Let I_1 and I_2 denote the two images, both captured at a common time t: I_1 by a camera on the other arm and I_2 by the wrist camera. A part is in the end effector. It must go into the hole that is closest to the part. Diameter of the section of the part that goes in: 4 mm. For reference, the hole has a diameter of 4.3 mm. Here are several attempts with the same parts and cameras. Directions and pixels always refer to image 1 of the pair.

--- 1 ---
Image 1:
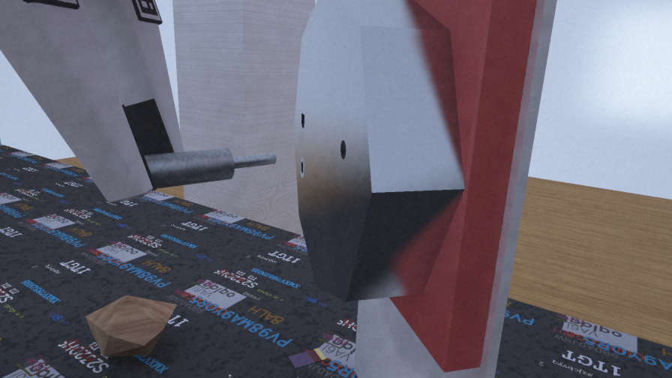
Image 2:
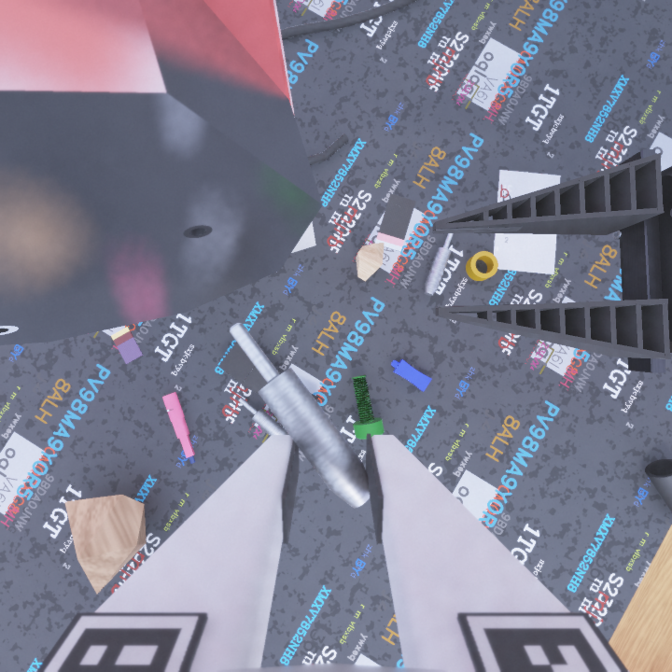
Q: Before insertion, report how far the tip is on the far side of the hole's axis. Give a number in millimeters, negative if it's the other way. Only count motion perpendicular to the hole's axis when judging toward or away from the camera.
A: -1
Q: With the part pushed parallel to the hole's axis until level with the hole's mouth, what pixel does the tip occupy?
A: [344, 157]
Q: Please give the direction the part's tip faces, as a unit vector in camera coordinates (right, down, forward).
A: [0.82, -0.14, 0.55]

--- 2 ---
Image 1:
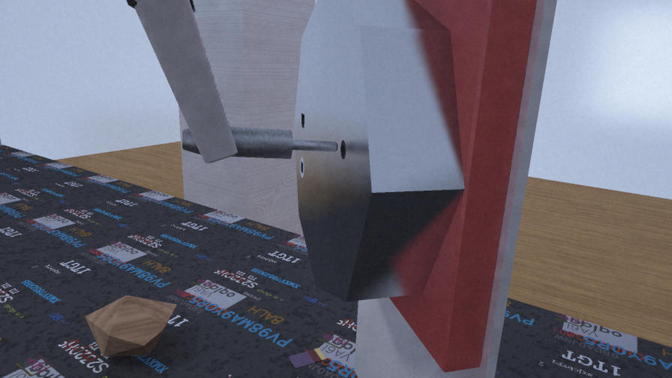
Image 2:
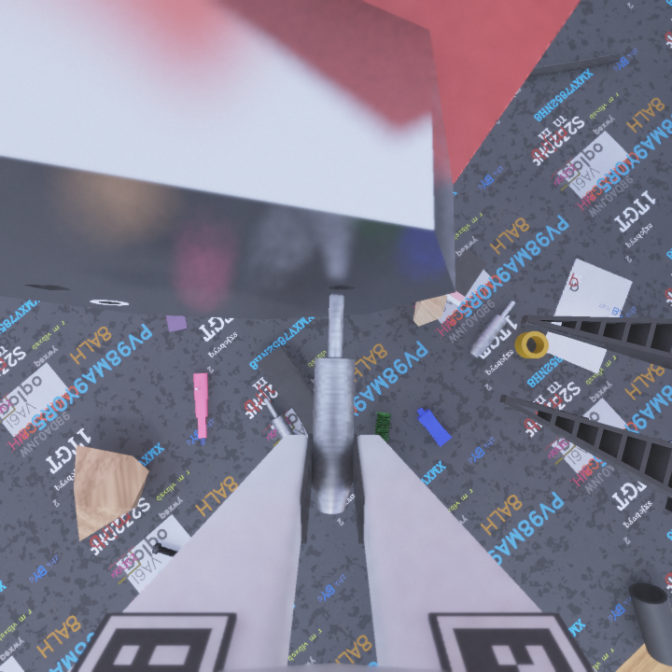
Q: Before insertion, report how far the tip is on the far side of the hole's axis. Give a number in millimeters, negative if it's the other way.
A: 1
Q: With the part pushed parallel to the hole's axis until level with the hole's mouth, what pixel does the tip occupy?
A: [342, 146]
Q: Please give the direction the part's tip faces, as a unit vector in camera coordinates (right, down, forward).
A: [0.97, 0.02, 0.24]

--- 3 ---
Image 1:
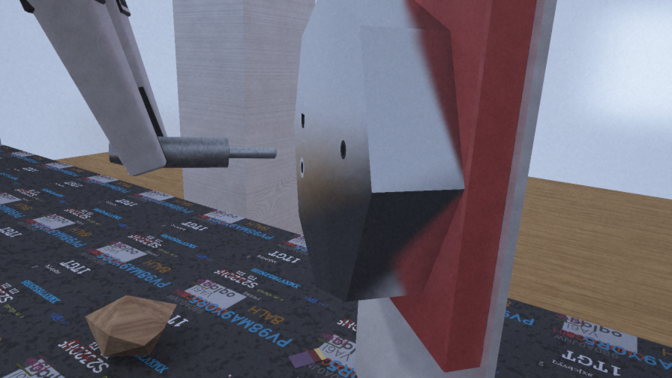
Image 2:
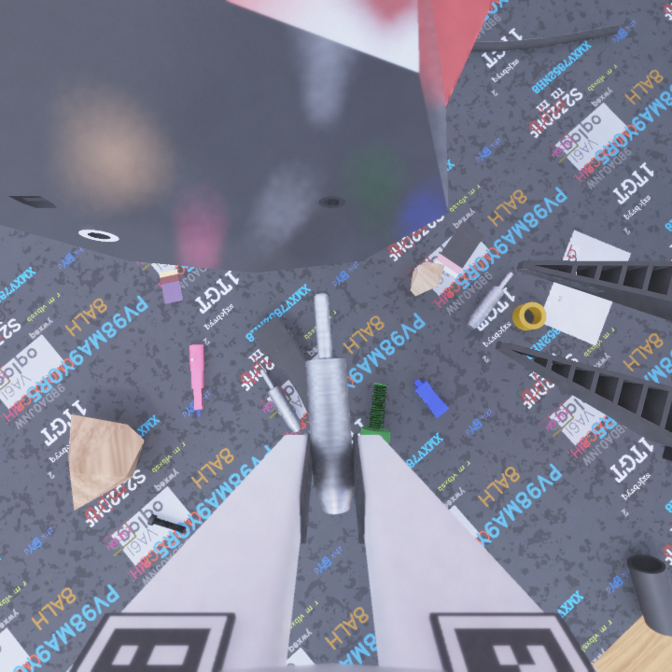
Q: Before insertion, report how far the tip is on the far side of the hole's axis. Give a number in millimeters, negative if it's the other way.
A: 3
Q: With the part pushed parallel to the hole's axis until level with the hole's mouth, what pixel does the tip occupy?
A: [340, 152]
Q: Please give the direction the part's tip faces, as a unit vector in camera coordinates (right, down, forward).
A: [0.94, -0.02, 0.33]
